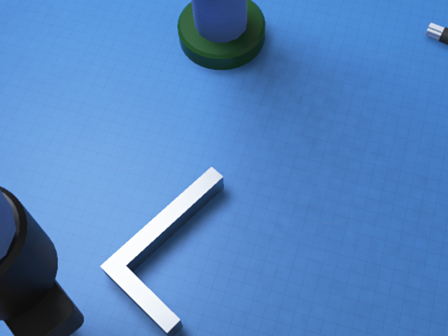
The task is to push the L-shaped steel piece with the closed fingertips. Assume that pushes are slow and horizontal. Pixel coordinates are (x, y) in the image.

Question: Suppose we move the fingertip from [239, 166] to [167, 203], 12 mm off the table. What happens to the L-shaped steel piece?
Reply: It slides, and turns counterclockwise by about 15° (seen from above).
